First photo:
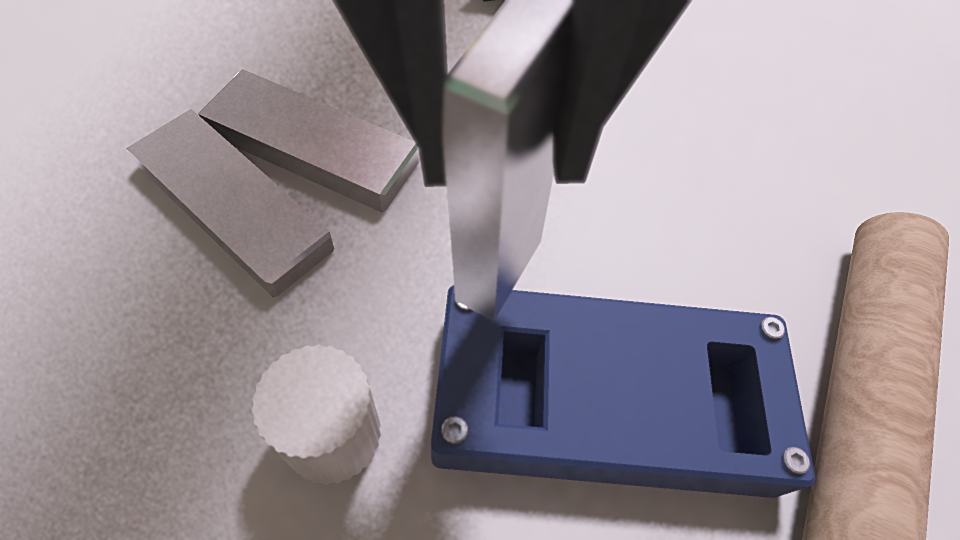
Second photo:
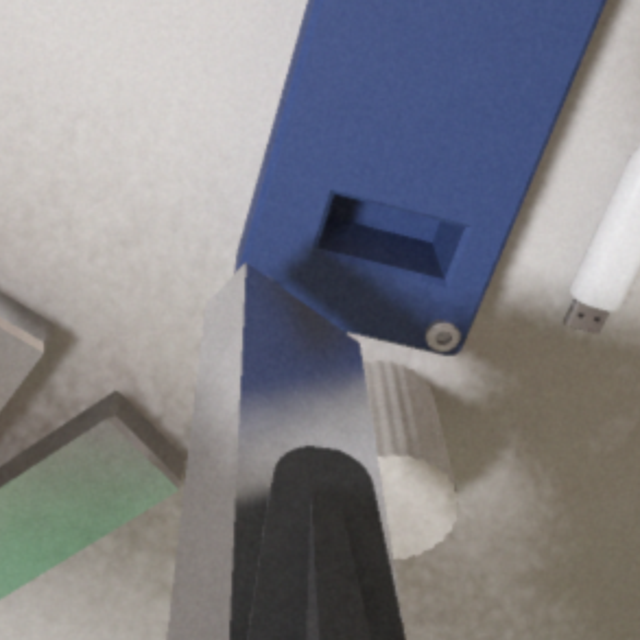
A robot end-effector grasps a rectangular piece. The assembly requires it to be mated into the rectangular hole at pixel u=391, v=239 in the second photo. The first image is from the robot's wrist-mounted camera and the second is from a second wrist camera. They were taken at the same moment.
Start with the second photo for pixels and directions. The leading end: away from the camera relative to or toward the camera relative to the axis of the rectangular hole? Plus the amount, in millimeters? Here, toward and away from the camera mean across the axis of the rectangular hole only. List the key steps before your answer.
The second photo: leading end at [283, 319], rectangular hole at [391, 239]
The first photo: leading end at [499, 273], rectangular hole at [523, 376]
Let g be the gap along the axis, d the offset away from the second photo's camera, and s the offset to the right in the second photo
s ≈ -19.8 mm
In the second photo it looks 8.5 mm out along the axis: 0.44 g + 0.89 d + 0.12 s = 8.5
In the first photo it looks 20.5 mm out along the axis: 0.35 g - 0.6 d - 0.72 s = 20.5
Solving: g = 21.0 mm, d = 1.8 mm
=> away, 1.8 mm

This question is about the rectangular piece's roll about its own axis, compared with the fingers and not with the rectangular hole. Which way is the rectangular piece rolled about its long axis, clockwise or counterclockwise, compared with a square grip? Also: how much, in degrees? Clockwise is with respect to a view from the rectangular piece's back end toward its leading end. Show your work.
Across its leading end, its midline runs from [231, 283] to [333, 354]
Square in the fingers, that would run from [217, 311] to [348, 327]
So it's rolled about 31° clockwise
=> clockwise, 31 degrees

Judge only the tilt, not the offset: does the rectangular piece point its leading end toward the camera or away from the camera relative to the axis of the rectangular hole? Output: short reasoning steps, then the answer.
Leading end at [283, 319]
20 mm back along its center line: [285, 400]
If it were straight, that would be at [282, 393]
The difference has a component of 7.9 px away from the camera
At about 5.91 px/mm, that's 7.9 / 5.91 = 1.3 mm
Its back end leans asin(1.3 / 20) = 4° that way, so its leading end points toward the camera
=> toward

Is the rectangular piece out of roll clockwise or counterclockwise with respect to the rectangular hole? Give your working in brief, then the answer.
Across its leading end, its midline runs from [231, 283] to [333, 354]
Matched to the rectangular hole, that would run from [218, 305] to [347, 333]
So it's rolled about 25° clockwise
=> clockwise

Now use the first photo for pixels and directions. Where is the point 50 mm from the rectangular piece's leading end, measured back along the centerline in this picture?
[509, 136]

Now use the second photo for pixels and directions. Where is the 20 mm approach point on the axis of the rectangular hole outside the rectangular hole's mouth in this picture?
[404, 293]

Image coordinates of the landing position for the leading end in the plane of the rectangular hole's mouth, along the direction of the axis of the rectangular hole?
[284, 260]

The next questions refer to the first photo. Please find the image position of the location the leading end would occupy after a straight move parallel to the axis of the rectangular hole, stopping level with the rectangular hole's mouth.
[491, 310]

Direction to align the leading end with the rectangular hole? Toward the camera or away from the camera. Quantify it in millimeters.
toward, 15.5 mm
